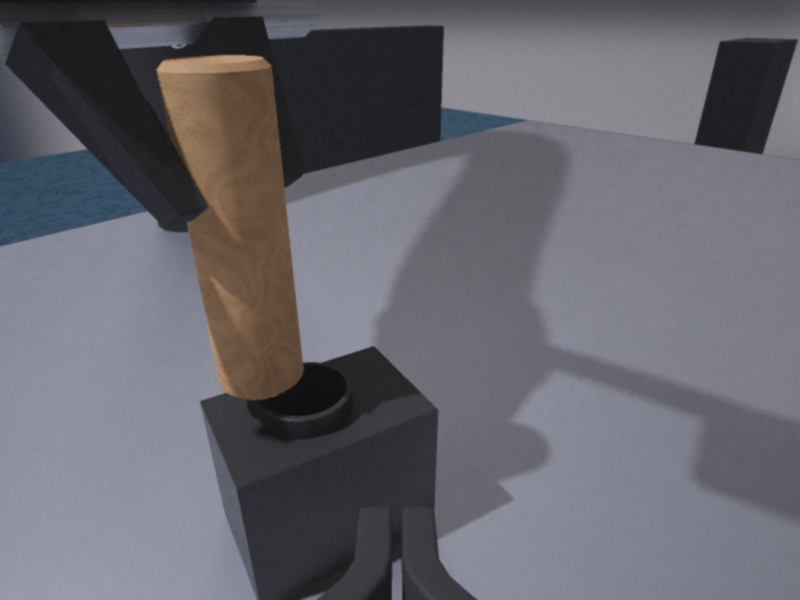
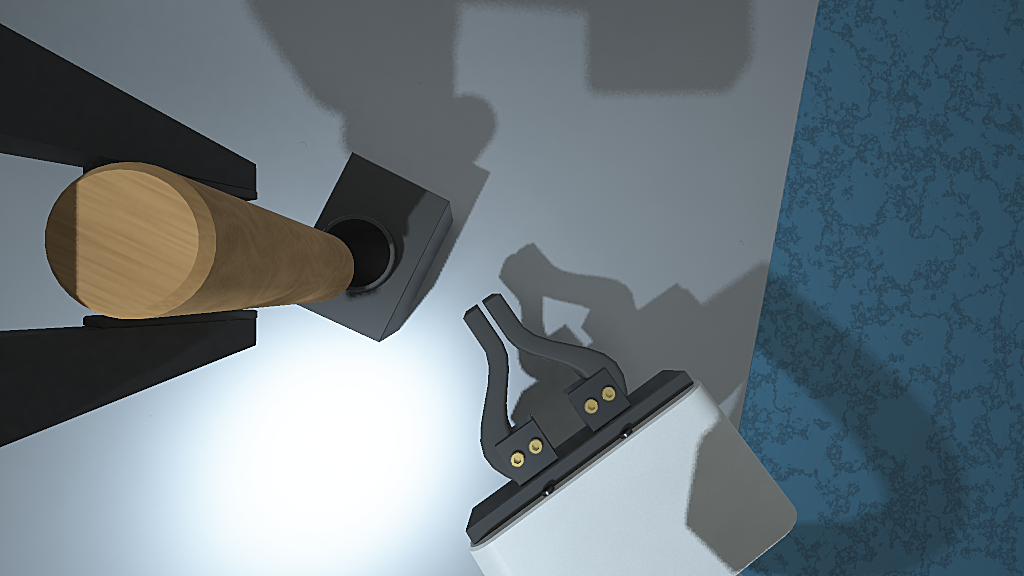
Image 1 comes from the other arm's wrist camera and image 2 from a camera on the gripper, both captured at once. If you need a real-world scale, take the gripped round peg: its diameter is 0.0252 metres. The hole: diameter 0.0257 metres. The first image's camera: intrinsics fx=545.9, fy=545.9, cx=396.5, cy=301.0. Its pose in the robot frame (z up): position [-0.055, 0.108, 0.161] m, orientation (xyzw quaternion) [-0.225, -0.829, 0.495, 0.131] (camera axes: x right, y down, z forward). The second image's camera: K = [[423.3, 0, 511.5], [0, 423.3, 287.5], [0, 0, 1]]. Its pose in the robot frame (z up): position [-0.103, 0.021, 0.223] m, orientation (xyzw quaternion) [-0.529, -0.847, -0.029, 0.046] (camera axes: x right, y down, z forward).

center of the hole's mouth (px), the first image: (304, 388)
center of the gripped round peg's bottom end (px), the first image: (262, 377)
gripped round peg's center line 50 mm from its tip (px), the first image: (238, 221)
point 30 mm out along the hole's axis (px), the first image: (294, 301)
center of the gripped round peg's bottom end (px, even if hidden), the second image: (319, 267)
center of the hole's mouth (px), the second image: (355, 253)
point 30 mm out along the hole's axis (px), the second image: (329, 245)
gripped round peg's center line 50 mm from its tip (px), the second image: (250, 257)
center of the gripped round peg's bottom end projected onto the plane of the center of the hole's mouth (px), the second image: (322, 267)
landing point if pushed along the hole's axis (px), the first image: (263, 384)

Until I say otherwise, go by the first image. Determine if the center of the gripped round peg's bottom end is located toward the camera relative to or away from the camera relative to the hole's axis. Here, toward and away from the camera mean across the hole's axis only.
away

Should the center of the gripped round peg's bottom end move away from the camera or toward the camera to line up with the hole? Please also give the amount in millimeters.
toward, 5 mm

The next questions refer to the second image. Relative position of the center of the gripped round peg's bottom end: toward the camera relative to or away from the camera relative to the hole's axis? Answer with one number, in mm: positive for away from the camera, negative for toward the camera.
10
